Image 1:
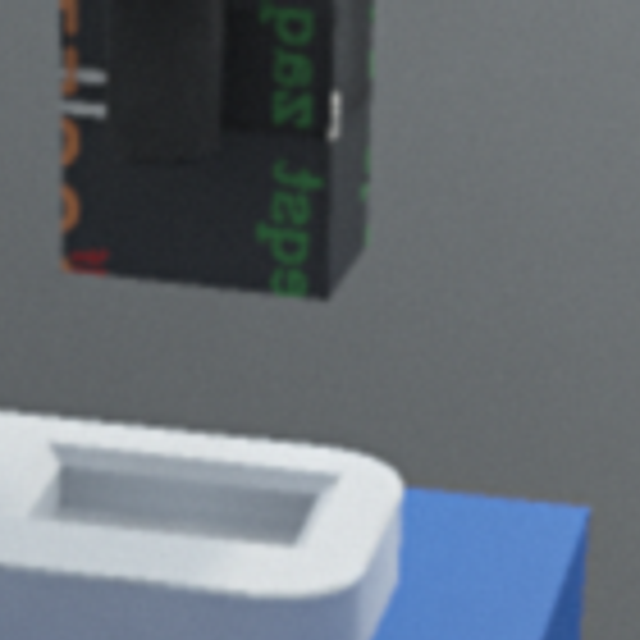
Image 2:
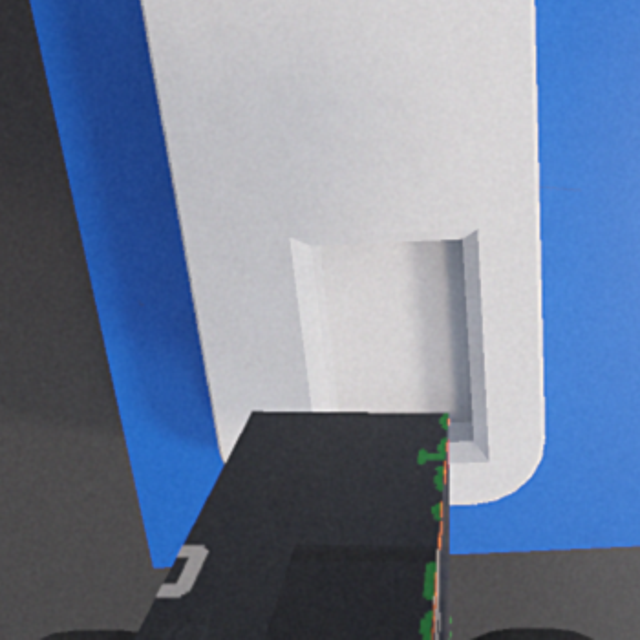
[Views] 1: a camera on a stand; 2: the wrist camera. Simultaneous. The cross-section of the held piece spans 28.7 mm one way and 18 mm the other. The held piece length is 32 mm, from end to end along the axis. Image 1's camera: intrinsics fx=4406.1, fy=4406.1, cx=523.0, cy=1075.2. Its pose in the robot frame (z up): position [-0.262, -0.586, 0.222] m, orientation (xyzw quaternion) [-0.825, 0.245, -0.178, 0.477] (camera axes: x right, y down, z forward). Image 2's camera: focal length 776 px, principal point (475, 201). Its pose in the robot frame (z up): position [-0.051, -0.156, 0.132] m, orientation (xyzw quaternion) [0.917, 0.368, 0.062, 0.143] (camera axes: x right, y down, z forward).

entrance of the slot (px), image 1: (172, 493)
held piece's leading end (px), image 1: (216, 259)
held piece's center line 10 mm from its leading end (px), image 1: (217, 168)
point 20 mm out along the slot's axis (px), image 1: (176, 319)
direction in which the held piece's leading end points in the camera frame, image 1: [-0.04, 0.87, 0.50]
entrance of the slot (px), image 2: (394, 355)
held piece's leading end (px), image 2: (357, 540)
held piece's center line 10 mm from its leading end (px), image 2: (338, 624)
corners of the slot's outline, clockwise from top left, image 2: (307, 252), (462, 244), (474, 450), (333, 456)
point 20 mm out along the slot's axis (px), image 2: (377, 450)
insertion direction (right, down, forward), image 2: [-0.01, -0.31, 0.95]
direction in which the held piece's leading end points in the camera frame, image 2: [0.01, -0.30, 0.95]
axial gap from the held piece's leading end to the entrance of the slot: 27.7 mm
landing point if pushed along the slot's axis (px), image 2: (385, 387)
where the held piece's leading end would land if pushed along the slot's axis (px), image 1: (209, 503)

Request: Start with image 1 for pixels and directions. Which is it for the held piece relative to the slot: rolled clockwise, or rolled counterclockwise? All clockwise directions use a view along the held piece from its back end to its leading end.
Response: clockwise

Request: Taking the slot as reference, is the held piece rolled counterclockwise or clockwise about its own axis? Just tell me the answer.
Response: clockwise

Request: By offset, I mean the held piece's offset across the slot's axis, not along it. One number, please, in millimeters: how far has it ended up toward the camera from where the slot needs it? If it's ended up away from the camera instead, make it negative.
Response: +2.4 mm

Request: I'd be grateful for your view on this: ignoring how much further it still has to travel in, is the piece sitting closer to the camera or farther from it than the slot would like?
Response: closer

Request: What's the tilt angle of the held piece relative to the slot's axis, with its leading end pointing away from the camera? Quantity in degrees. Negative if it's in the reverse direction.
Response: 1

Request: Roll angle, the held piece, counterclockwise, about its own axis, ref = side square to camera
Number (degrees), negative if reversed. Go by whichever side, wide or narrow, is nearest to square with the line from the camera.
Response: -15

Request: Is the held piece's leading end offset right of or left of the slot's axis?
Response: right

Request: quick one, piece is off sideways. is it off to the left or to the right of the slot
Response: to the right

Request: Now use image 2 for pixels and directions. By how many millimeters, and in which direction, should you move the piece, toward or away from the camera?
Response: 4.8 mm toward the camera

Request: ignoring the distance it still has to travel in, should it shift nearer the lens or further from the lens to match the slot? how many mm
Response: nearer the lens, 4.8 mm
